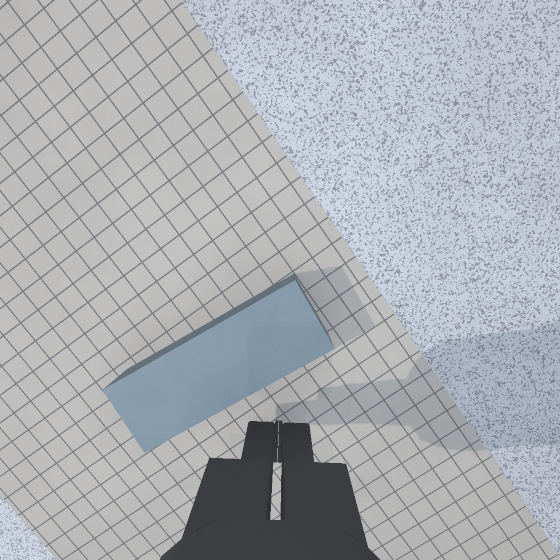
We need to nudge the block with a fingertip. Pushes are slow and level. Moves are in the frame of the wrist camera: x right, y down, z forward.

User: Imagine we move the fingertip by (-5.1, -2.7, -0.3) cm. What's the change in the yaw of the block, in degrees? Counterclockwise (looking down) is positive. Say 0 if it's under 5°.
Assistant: -32

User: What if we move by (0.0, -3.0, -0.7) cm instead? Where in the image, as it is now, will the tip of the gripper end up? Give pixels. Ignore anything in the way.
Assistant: (278, 369)

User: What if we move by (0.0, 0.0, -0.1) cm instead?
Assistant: (278, 431)

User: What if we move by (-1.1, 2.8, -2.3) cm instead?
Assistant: (250, 521)

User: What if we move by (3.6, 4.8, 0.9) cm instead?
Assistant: (350, 517)

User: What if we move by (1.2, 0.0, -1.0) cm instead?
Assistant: (305, 439)
